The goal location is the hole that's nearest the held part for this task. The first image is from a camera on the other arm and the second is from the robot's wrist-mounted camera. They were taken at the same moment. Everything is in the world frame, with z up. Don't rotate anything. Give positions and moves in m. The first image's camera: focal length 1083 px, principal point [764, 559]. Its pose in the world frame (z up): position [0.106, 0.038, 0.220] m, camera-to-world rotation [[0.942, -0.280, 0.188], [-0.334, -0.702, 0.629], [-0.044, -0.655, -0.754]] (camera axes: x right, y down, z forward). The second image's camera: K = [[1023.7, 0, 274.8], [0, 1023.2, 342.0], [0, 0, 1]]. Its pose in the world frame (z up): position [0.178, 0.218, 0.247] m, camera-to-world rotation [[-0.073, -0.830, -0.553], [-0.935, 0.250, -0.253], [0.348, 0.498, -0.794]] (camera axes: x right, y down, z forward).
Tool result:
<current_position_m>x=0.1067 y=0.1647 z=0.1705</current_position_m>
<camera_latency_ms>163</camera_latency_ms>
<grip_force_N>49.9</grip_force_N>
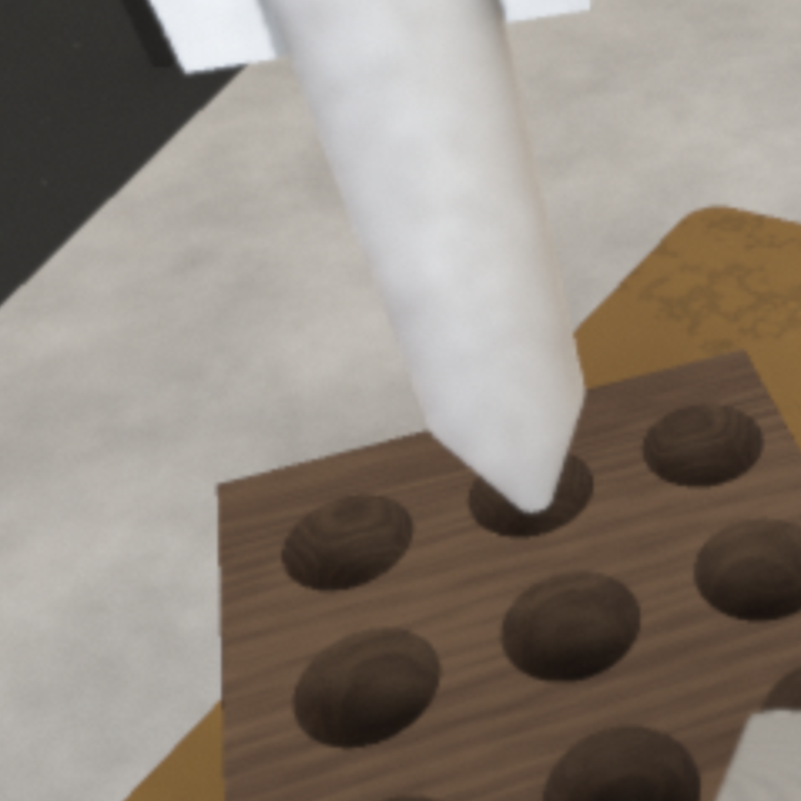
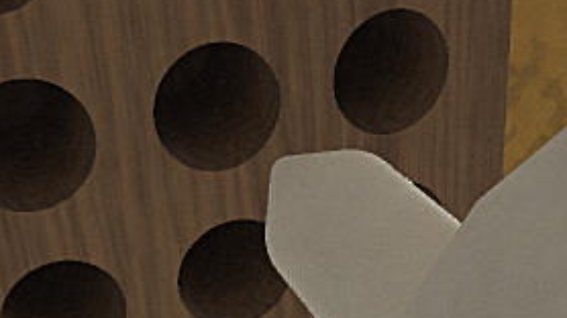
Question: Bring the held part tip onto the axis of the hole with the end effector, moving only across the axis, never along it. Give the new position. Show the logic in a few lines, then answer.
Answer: Now at x=0.1067 y=0.1647 z=0.1705
Move by x=0.0000 y=0.0011 z=0.0000
x: 0.1067 + 0.0000 = 0.1067
y: 0.1647 + 0.0011 = 0.1658
z: 0.1705 + 0.0000 = 0.1705
Answer: x=0.1067 y=0.1658 z=0.1705
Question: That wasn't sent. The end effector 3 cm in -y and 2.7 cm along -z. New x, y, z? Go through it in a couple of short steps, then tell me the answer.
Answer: Now at x=0.1067 y=0.1647 z=0.1705
Move by x=0.0000 y=-0.0300 z=-0.0270
x: 0.1067 + 0.0000 = 0.1067
y: 0.1647 - 0.0300 = 0.1347
z: 0.1705 - 0.0270 = 0.1435
Answer: x=0.1067 y=0.1347 z=0.1435
